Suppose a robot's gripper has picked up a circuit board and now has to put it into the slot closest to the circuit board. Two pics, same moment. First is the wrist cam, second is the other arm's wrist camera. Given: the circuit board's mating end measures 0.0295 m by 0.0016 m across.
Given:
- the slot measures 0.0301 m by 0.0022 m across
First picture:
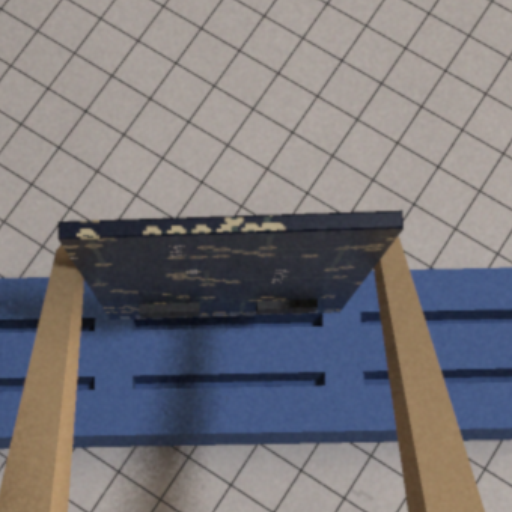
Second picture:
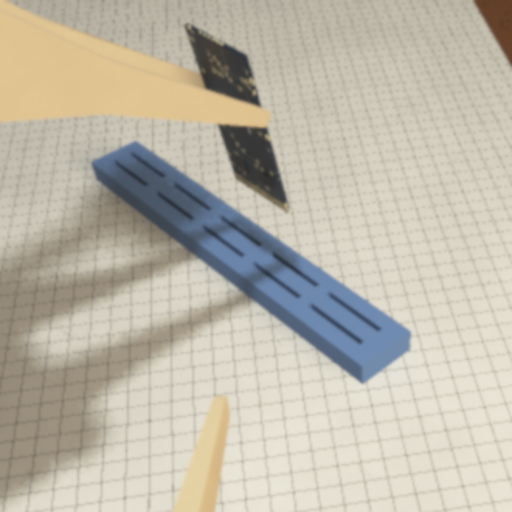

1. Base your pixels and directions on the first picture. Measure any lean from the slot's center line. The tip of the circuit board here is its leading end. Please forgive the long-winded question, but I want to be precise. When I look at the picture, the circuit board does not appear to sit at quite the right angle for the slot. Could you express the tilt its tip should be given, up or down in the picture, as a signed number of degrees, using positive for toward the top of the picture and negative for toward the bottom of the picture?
-9°

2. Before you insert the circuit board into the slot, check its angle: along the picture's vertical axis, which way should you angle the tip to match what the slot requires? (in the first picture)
Down

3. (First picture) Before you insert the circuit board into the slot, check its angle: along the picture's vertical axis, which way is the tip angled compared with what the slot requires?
Up
